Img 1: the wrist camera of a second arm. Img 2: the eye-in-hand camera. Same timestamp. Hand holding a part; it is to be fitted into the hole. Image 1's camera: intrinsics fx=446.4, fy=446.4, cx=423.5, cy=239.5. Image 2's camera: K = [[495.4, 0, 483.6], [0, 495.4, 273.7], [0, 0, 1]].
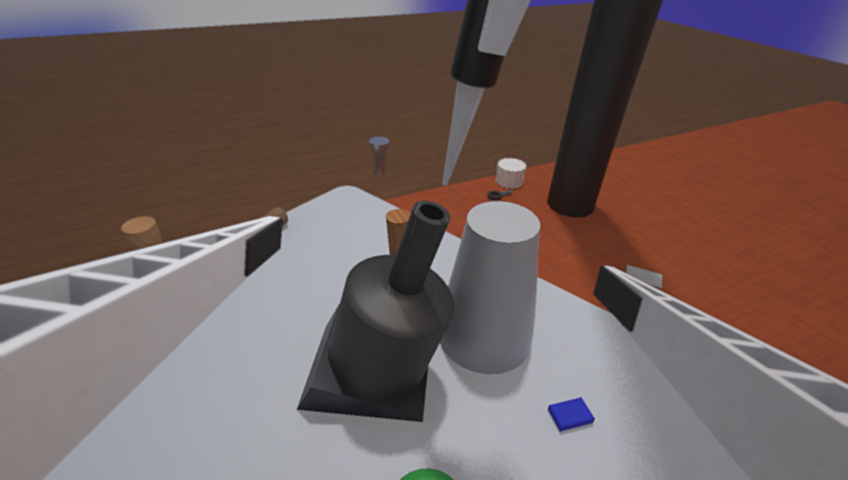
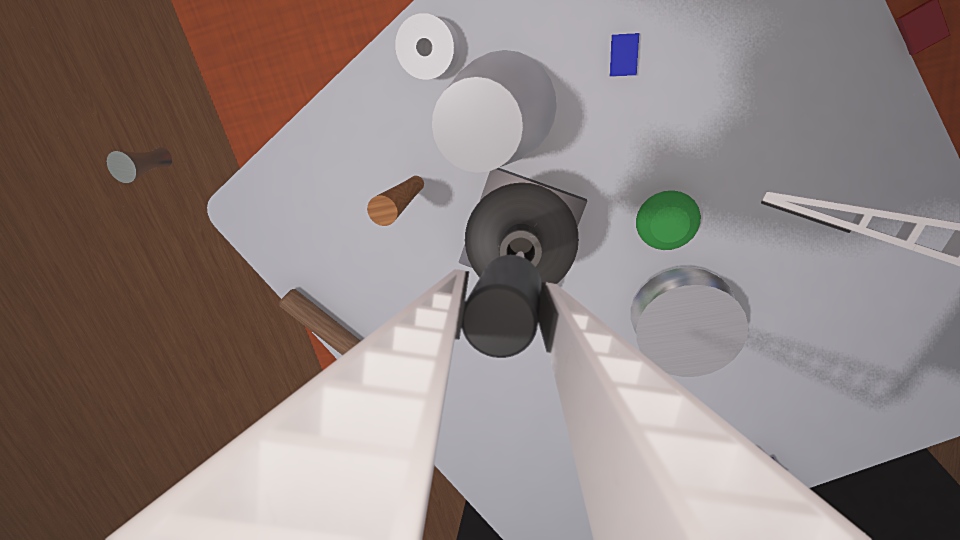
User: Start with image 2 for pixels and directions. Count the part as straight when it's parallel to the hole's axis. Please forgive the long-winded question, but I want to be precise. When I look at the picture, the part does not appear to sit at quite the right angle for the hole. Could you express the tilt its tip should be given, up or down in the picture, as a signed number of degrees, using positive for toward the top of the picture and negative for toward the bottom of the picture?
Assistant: -4°
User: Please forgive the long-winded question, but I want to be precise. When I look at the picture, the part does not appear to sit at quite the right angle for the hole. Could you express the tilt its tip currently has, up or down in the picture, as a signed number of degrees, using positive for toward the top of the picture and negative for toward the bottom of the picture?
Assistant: +4°
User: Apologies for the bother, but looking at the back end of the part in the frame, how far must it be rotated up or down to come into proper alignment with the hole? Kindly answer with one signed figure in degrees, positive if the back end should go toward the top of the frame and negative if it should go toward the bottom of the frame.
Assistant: +4°
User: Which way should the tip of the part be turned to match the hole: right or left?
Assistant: Left
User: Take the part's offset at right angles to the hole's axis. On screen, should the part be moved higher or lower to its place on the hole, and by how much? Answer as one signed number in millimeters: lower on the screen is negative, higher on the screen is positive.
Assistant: -0.9 mm
